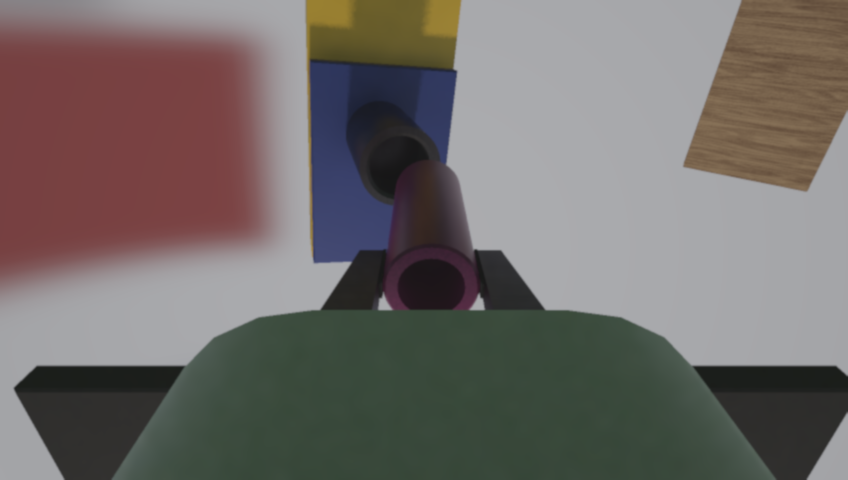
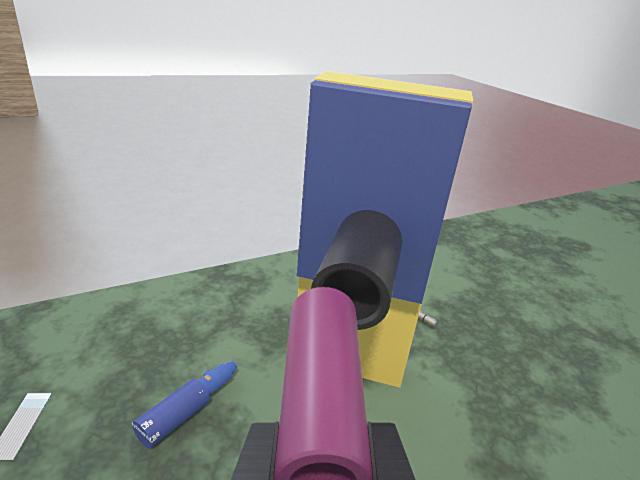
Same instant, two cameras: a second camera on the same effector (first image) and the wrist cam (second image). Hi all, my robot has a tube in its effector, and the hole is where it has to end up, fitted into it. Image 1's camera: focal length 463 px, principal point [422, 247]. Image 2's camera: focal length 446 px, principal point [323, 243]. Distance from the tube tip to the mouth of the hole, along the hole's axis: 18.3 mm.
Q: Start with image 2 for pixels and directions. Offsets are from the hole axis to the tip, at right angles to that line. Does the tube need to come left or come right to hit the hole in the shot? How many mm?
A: Right, 7.6 mm
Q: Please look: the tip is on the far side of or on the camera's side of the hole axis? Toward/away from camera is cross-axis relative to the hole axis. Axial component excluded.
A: Camera's side
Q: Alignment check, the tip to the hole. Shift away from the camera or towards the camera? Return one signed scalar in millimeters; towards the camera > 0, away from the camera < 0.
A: -2.2
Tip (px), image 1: [428, 191]
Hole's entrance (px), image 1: [400, 167]
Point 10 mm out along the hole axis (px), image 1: [406, 175]
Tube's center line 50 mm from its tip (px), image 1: [430, 254]
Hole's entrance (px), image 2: [349, 297]
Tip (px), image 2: [323, 314]
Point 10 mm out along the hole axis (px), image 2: [344, 312]
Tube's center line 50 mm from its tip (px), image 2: [323, 424]
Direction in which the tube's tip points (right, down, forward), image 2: [0.00, -0.49, 0.87]
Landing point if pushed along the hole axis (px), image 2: [334, 287]
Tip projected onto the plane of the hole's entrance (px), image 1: [416, 175]
